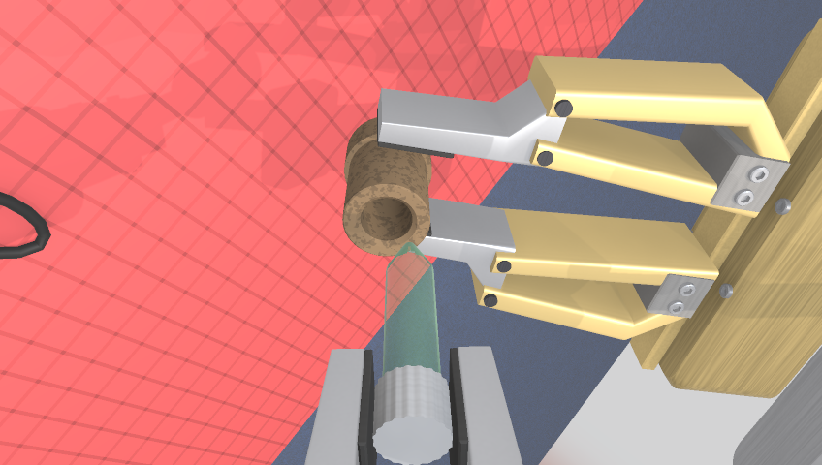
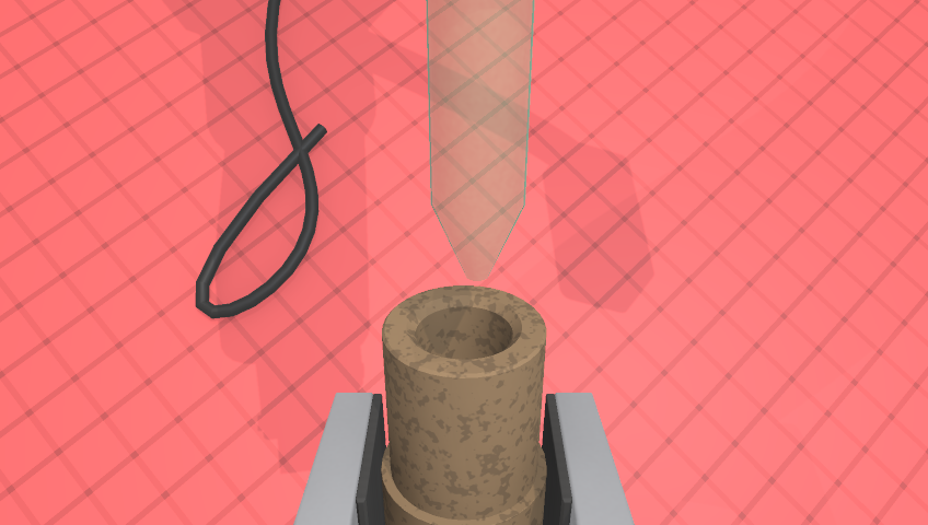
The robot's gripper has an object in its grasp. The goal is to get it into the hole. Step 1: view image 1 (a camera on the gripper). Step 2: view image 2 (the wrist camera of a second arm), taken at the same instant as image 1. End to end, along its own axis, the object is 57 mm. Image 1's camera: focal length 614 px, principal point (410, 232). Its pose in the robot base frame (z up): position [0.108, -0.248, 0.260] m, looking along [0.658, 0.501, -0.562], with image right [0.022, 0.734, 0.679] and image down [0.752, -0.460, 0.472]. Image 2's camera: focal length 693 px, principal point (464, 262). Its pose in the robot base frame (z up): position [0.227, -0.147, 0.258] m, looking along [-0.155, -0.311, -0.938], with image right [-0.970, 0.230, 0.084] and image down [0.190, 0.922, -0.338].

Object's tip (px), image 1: (409, 246)
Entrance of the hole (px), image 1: (386, 222)
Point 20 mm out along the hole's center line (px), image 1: (384, 269)
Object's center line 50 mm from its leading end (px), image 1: (412, 409)
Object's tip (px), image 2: (477, 275)
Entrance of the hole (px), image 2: (464, 325)
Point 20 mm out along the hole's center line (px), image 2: (464, 195)
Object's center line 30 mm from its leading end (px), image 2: (479, 31)
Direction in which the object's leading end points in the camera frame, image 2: [0.00, 0.88, 0.47]
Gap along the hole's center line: 11.3 mm
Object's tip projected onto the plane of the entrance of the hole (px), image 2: (476, 348)
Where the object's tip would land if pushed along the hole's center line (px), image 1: (408, 221)

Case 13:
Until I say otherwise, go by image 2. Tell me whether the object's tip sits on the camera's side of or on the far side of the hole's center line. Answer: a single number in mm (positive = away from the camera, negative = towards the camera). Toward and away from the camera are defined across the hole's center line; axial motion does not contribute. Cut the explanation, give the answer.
-5.8

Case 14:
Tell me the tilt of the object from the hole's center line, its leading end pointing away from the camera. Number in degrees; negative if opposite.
0

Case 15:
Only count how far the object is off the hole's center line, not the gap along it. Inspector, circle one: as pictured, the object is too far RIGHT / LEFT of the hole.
Right
